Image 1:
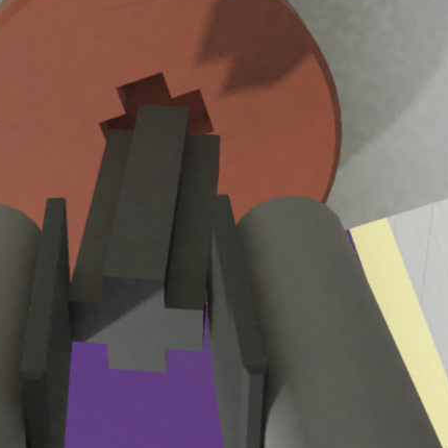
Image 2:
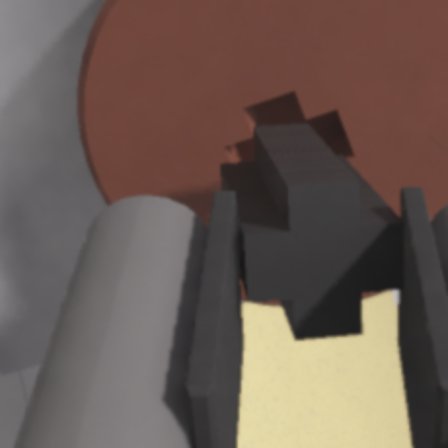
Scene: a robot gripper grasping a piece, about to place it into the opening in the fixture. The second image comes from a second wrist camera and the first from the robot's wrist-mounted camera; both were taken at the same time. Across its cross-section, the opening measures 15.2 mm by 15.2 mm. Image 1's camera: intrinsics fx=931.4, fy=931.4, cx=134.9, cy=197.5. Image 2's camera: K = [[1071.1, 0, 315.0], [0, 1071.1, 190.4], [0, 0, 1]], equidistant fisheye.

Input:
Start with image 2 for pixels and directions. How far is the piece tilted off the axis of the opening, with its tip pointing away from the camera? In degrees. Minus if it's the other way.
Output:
13.6
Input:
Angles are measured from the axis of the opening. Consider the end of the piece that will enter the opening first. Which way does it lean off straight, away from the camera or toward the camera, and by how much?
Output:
Away from the camera, 13.6°
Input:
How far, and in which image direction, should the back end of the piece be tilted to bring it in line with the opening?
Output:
7.7° to the left
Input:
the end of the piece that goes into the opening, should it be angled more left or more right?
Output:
right
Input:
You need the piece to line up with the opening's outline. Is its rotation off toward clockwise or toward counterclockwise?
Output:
It's off toward clockwise.
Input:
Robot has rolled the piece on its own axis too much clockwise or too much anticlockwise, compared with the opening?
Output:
clockwise
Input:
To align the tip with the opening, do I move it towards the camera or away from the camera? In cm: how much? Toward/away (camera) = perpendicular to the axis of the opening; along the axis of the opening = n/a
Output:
towards, 0.03 cm
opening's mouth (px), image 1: x=156, y=127
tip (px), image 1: x=164, y=151
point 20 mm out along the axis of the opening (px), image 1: x=162, y=188
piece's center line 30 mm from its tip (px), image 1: x=136, y=315
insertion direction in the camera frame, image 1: [-0.02, -0.45, 0.89]
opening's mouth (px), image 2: x=289, y=151
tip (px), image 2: x=282, y=185
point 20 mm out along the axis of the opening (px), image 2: x=288, y=227
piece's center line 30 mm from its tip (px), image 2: x=323, y=258
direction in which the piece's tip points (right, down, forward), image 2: [-0.16, -0.23, 0.96]
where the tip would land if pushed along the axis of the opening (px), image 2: x=283, y=153
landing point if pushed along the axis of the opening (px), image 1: x=161, y=125
